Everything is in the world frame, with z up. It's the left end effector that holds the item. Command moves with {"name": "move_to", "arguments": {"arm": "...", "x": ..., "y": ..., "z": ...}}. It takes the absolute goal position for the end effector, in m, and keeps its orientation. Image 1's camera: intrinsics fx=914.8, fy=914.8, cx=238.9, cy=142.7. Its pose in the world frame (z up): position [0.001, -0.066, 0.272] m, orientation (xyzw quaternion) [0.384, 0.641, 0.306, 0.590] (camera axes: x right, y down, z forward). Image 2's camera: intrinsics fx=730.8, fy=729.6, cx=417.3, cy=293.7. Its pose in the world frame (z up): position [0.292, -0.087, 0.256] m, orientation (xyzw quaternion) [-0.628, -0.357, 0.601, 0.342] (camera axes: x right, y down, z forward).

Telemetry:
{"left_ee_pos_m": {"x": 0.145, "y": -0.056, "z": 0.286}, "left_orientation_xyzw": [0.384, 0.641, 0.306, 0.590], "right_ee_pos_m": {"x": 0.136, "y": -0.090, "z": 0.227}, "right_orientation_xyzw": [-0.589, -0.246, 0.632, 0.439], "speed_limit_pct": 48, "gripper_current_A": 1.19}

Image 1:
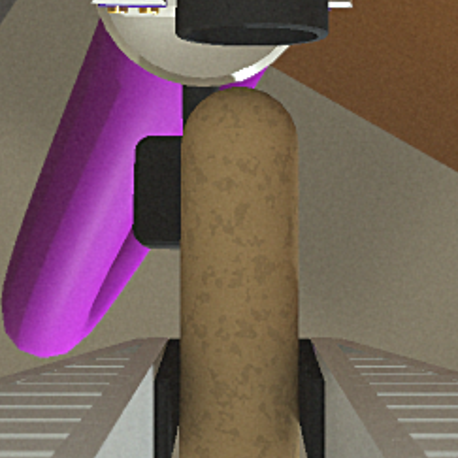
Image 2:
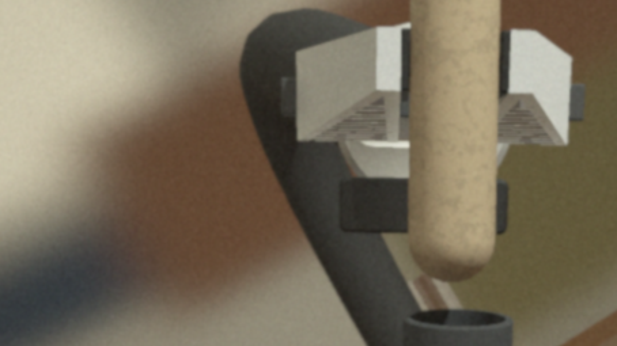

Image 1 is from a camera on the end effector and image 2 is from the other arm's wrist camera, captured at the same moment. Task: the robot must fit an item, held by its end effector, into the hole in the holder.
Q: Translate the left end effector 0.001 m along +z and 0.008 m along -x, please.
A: {"name": "move_to", "arguments": {"arm": "left", "x": 0.137, "y": -0.056, "z": 0.287}}
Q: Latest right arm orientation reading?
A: [-0.589, -0.246, 0.632, 0.439]
